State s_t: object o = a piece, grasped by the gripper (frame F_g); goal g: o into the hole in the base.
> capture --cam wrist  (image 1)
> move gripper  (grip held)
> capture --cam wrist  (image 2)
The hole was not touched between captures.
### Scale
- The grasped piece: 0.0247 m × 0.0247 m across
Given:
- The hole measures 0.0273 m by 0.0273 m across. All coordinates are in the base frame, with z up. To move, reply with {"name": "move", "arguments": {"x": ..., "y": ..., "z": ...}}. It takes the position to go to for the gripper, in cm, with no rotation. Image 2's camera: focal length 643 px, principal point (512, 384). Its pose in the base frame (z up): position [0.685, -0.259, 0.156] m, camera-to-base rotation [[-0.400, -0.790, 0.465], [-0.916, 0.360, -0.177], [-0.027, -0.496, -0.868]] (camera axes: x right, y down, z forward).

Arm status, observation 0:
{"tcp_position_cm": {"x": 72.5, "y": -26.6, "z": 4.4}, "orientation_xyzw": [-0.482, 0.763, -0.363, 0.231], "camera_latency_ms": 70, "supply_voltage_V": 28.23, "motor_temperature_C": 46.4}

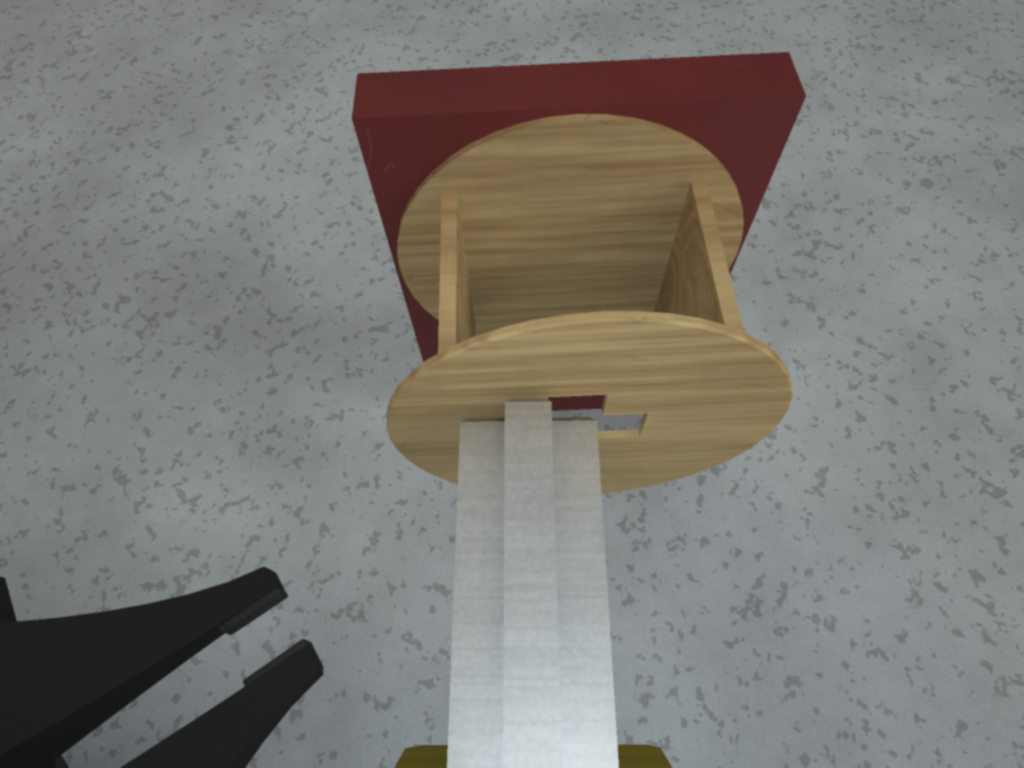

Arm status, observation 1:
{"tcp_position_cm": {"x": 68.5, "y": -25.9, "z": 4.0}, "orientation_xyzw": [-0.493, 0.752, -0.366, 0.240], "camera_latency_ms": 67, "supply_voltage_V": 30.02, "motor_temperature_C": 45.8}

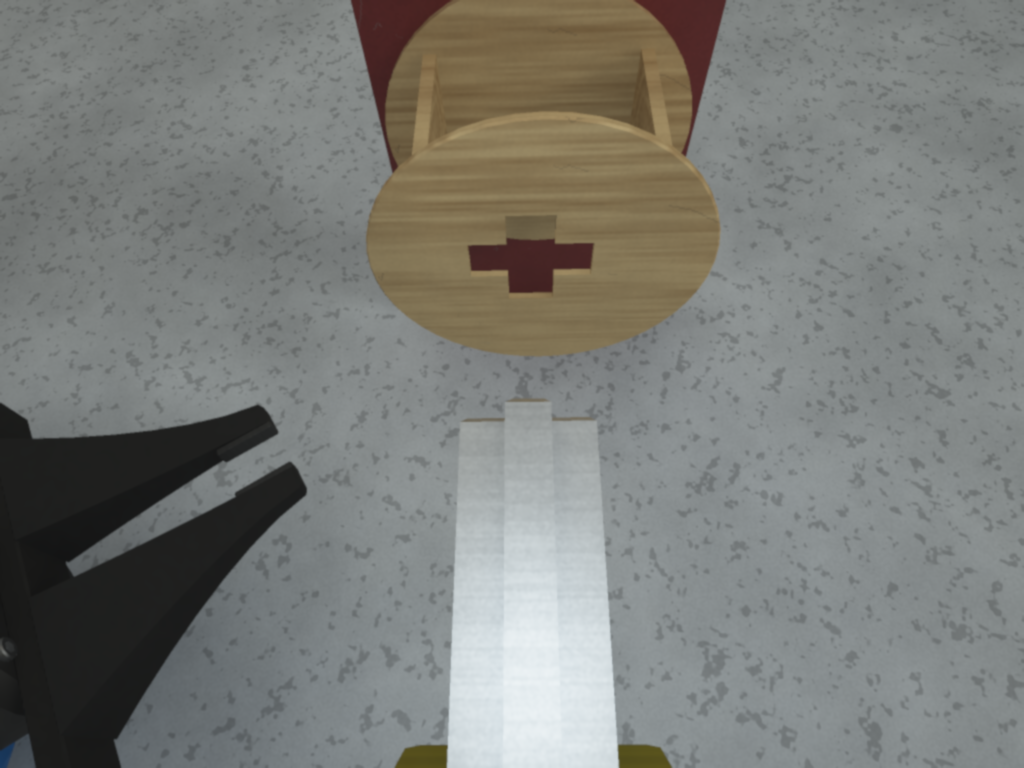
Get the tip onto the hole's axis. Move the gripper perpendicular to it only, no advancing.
{"name": "move", "arguments": {"x": 68.5, "y": -26.0, "z": 3.8}}
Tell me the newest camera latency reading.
67 ms
